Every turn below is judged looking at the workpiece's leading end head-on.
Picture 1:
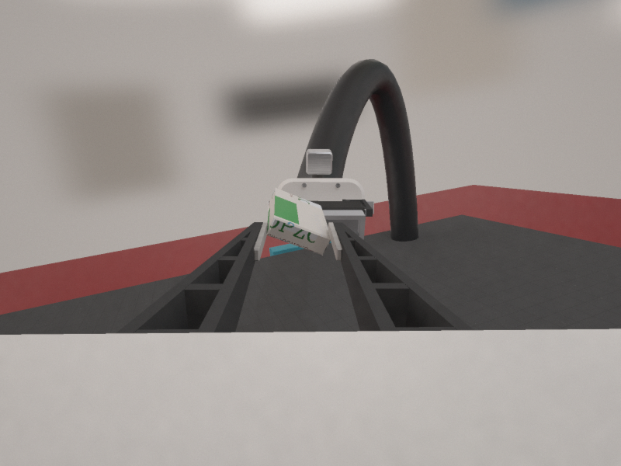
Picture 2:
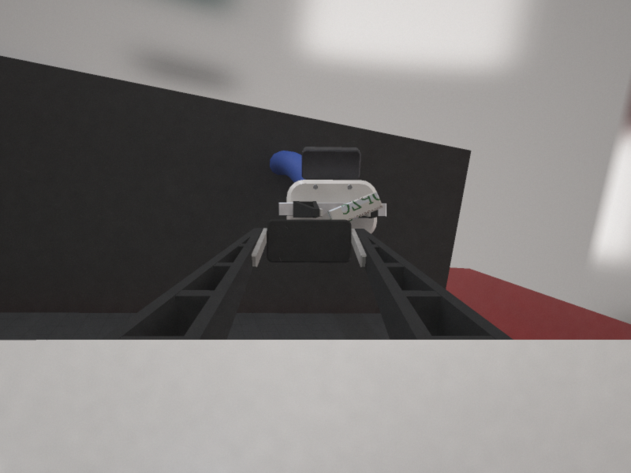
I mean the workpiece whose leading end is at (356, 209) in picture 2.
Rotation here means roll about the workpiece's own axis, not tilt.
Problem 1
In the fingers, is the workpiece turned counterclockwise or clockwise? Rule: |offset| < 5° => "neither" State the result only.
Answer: counterclockwise

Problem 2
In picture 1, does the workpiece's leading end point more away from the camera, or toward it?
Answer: away

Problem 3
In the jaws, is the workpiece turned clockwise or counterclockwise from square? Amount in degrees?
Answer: 22.8° counterclockwise
